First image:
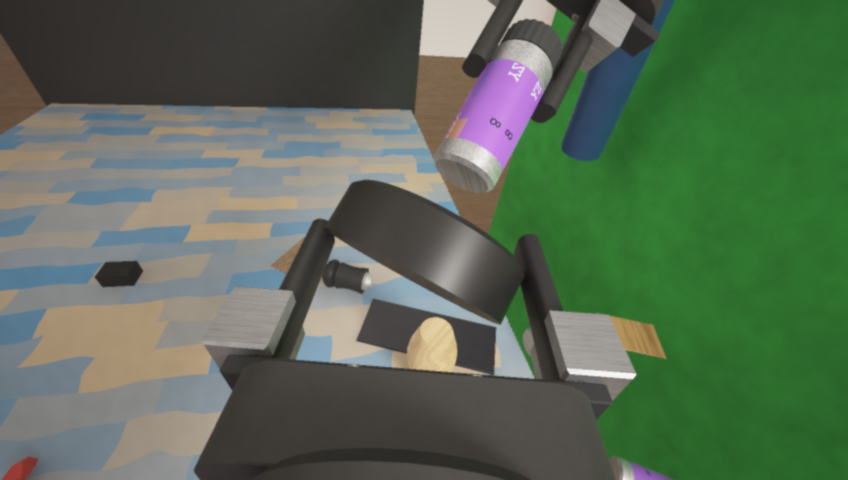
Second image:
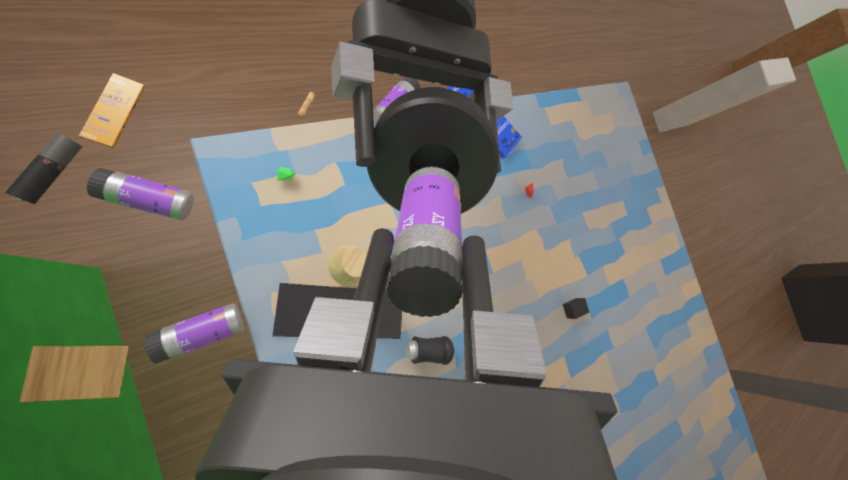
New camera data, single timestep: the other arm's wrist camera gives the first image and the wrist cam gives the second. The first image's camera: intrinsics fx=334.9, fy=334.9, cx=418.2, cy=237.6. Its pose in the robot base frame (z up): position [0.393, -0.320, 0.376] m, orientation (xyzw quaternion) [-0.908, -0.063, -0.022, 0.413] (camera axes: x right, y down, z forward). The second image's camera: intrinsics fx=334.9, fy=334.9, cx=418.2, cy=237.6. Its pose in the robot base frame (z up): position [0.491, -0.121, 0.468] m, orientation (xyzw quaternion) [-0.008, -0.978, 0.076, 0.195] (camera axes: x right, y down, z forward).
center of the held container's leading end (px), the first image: [461, 177]
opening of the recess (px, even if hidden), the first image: [432, 228]
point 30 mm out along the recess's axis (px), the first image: [462, 174]
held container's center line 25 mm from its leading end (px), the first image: [484, 134]
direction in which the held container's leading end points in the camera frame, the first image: [-0.48, 0.87, -0.16]
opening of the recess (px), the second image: [434, 167]
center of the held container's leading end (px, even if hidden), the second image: [432, 190]
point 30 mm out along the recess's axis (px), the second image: [432, 191]
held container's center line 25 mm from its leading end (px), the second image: [430, 214]
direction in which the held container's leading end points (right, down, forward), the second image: [0.07, -0.63, 0.78]
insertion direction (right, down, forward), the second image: [0.07, -0.63, 0.78]
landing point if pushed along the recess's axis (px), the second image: [434, 167]
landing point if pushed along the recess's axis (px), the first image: [432, 228]
